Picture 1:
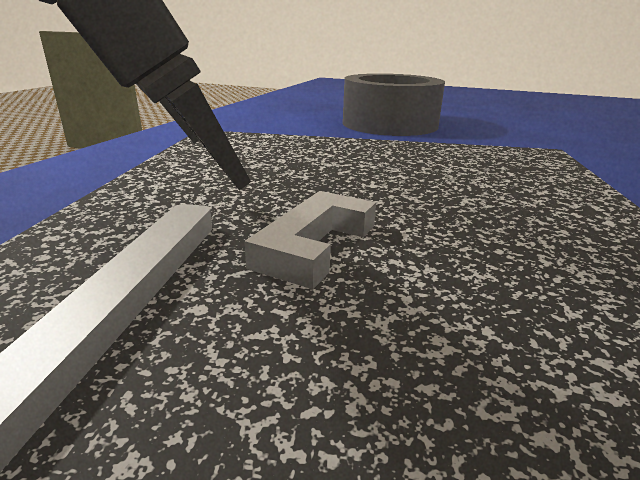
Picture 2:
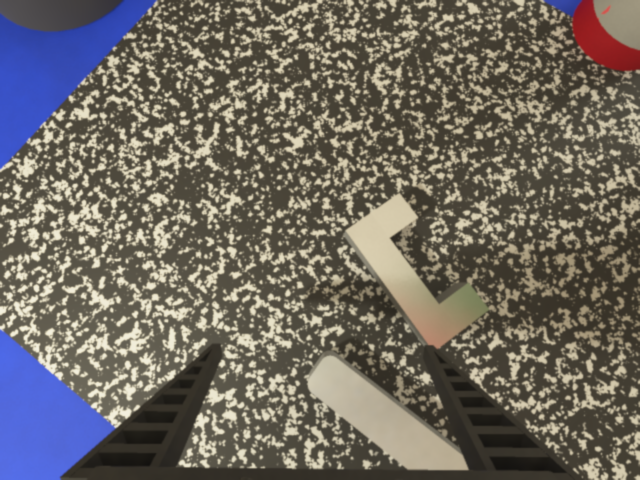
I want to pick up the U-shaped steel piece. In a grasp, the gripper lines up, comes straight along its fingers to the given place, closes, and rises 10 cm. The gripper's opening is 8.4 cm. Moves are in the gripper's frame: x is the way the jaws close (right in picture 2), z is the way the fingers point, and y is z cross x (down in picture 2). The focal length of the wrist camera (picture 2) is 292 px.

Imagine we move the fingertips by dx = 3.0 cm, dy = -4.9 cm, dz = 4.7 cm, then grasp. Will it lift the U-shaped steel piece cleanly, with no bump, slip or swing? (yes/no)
no
